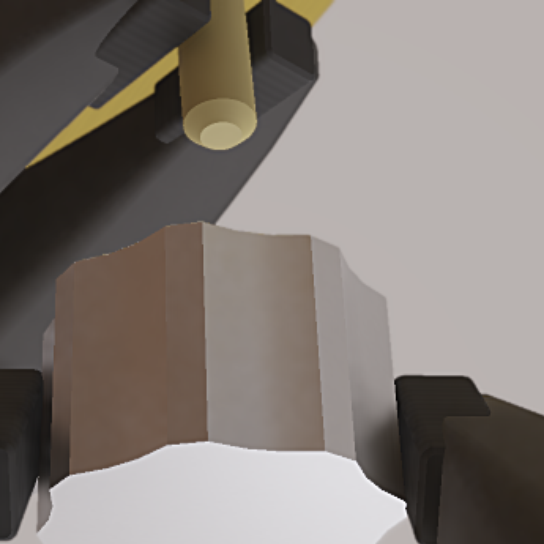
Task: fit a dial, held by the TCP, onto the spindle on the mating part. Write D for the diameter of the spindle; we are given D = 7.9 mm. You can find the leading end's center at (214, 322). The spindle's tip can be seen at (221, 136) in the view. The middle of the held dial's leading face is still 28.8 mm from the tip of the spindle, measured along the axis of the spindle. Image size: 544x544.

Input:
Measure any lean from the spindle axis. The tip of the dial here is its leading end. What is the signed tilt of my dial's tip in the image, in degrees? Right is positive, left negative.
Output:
2.6°
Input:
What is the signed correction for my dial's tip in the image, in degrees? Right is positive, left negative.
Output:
-2.6°
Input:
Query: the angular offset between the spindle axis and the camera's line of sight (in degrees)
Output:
50.4
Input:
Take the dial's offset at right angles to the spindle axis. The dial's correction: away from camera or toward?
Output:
Away from the camera.
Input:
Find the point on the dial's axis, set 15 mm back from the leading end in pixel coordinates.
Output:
(218, 469)
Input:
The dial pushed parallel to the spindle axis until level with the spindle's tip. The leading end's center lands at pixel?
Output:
(194, 79)
